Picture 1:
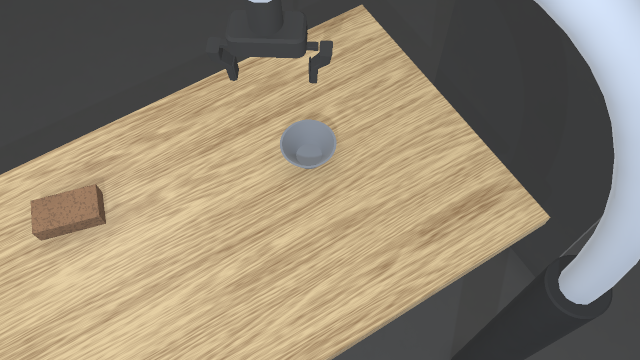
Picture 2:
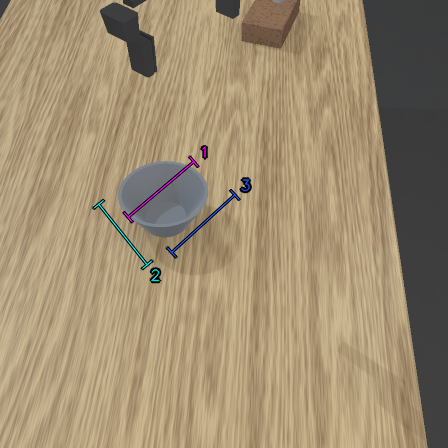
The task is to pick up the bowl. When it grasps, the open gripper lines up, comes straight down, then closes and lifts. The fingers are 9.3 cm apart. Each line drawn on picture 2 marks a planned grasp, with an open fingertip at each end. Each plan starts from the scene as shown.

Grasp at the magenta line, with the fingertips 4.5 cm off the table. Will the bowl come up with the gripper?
No.

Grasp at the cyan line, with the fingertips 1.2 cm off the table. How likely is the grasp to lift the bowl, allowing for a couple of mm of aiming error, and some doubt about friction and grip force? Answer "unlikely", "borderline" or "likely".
unlikely

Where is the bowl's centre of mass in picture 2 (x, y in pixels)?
(164, 207)
